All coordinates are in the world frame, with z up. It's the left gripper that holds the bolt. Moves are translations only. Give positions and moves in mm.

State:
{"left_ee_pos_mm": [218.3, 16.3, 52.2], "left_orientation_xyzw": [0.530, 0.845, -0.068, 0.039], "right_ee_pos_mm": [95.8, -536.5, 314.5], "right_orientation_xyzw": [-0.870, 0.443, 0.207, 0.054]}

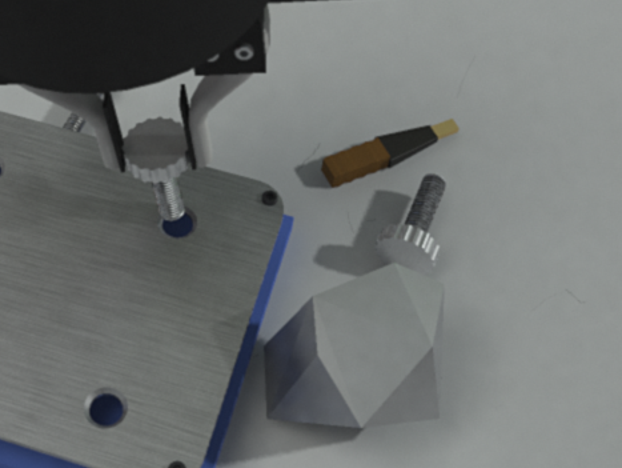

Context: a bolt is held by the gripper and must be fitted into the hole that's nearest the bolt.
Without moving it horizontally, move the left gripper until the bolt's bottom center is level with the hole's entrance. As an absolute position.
[218.3, 16.3, 49.2]

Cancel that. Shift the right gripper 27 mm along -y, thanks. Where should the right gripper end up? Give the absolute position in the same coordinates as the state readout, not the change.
[95.8, -563.5, 314.5]

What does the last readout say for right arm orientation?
[-0.870, 0.443, 0.207, 0.054]
